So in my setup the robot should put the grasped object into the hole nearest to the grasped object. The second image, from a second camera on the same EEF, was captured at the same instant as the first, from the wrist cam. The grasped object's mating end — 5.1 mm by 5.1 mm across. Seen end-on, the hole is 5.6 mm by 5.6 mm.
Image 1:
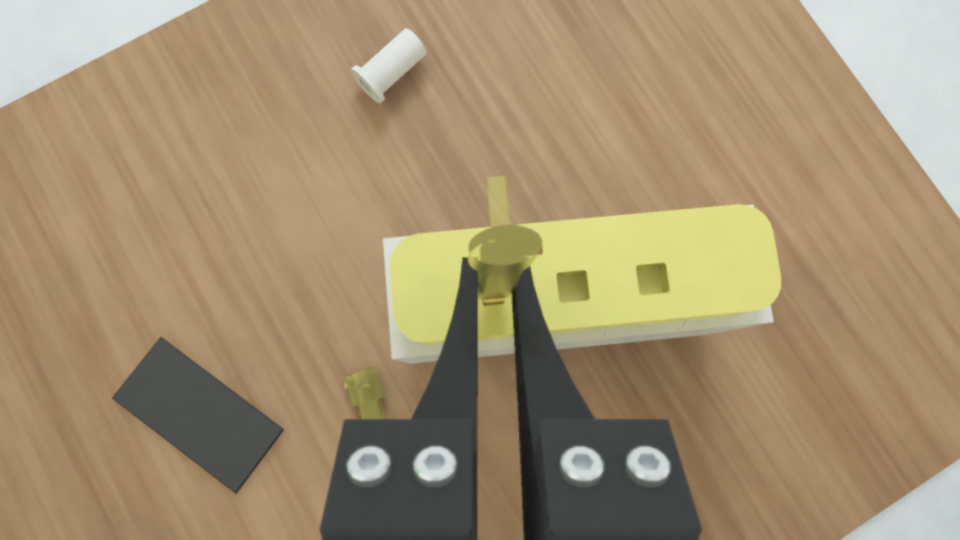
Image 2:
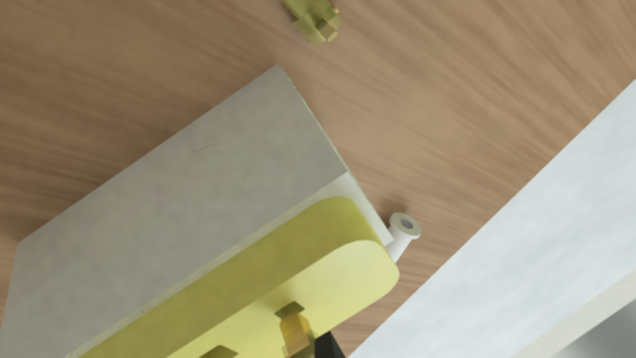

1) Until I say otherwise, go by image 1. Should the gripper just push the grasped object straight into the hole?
Yes. It's lined up and straight, so guide it straight in.

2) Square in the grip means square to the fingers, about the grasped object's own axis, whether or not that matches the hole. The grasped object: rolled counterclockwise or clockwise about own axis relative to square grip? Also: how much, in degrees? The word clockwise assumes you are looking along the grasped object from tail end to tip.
5.5° counterclockwise
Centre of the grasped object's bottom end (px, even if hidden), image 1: (492, 292)
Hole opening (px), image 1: (492, 293)
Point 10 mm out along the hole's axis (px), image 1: (494, 288)
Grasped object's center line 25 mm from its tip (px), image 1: (496, 277)
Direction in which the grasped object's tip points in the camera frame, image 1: [-0.01, 0.17, 0.99]
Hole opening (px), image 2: (289, 311)
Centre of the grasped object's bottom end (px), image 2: (291, 316)
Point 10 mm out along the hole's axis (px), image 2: (304, 352)
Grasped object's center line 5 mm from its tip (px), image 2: (298, 336)
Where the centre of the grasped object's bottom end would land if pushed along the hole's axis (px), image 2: (289, 311)
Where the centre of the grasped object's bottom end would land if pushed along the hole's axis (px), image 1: (492, 293)

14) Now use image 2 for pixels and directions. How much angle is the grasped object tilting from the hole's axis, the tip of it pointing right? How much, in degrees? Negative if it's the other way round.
0.0
